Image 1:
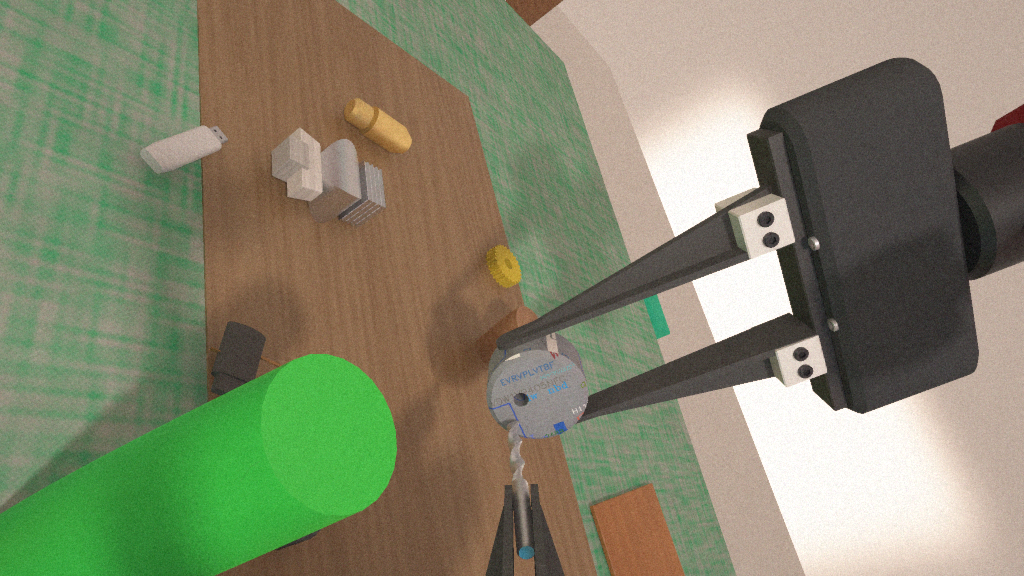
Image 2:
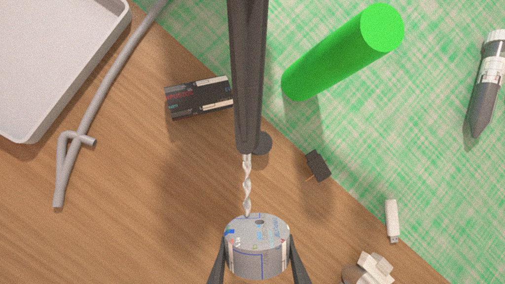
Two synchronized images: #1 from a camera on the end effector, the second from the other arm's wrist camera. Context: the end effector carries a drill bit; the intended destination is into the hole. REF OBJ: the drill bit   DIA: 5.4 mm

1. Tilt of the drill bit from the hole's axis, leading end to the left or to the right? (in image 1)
Left
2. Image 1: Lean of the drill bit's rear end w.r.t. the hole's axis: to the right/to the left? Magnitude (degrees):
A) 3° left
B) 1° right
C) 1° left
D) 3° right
D
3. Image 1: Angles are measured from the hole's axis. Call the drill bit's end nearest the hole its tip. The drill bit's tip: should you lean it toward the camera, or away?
toward
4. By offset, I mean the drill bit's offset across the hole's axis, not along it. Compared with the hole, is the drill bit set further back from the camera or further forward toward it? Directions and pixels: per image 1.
Further back
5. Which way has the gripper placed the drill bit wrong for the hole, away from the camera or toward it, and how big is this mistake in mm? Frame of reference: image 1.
Away from the camera, 9.5 mm.
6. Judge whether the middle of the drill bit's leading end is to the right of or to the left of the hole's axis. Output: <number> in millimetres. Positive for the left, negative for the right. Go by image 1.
3.1
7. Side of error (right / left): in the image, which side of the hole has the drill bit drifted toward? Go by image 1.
Left
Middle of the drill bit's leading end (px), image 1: [513, 424]
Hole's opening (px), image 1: [520, 399]
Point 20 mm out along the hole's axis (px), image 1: [521, 430]
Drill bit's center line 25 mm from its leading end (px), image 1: [517, 462]
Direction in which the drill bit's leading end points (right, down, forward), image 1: [-0.05, -0.29, 0.95]
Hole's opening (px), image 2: [259, 221]
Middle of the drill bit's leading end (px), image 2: [246, 214]
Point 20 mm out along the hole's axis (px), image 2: [258, 191]
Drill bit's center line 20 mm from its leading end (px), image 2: [246, 185]
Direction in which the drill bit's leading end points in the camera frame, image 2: [0.00, 0.94, 0.33]
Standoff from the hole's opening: 1.9 mm
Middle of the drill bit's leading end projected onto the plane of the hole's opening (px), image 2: [246, 216]
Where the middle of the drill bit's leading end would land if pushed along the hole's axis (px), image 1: [513, 421]
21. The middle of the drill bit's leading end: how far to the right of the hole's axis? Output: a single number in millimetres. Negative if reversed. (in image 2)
-7.7
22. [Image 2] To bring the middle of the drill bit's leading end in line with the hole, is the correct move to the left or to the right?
Right
